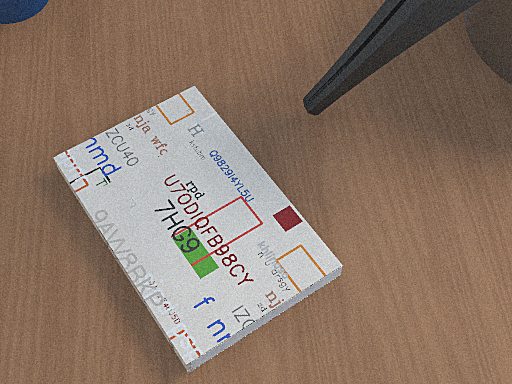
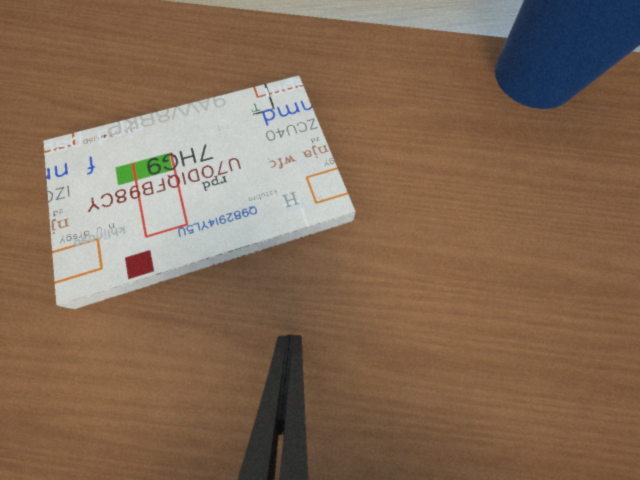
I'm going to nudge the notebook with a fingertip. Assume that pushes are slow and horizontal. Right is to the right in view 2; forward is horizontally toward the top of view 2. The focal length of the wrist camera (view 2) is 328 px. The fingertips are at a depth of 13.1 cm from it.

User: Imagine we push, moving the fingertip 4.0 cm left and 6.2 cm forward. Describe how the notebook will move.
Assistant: It slides along with almost no turn.
